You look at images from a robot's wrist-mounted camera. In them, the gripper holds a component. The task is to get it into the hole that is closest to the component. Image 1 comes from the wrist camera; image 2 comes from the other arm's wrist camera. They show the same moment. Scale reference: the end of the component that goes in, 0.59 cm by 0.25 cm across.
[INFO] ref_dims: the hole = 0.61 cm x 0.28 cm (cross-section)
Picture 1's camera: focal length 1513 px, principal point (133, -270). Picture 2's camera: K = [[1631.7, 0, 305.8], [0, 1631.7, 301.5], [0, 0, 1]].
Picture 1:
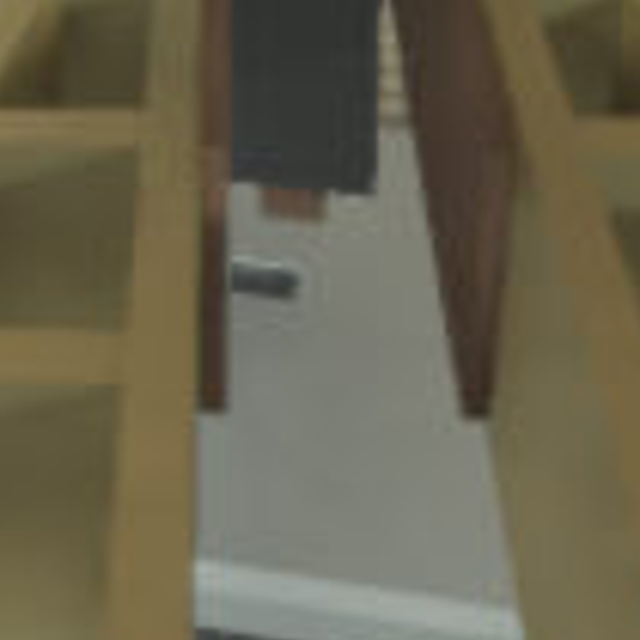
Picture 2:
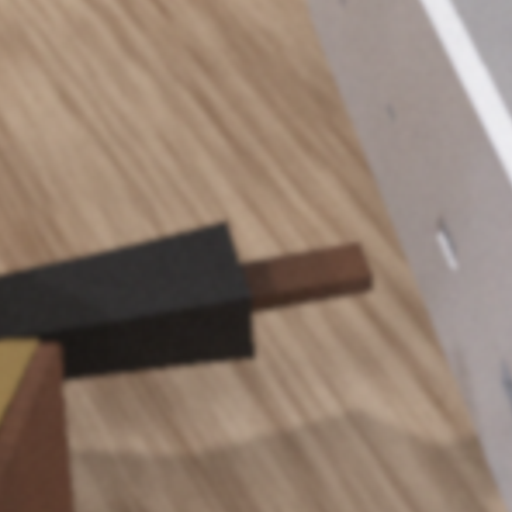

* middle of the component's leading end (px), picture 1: (292, 207)
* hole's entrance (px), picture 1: (263, 280)
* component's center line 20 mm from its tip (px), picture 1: (298, 101)
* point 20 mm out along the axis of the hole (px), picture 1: (269, 187)
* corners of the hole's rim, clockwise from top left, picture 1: (231, 260), (298, 269), (296, 300), (228, 290)
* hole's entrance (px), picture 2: (446, 241)
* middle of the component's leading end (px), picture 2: (366, 266)
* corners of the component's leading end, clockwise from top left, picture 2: (359, 241), (373, 274), (373, 292), (360, 258)
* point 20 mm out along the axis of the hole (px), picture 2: (267, 271)
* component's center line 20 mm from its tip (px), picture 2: (189, 298)
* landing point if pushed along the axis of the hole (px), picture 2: (440, 253)
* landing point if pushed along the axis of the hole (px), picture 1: (288, 244)

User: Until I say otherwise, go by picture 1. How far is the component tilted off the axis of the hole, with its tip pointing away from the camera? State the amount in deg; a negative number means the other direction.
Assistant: 0

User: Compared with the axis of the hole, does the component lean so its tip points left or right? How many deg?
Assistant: right, 1 deg

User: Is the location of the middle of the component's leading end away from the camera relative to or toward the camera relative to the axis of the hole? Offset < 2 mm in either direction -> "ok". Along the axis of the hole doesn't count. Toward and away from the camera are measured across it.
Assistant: away

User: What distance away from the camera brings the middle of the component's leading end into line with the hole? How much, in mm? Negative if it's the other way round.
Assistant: -3.6
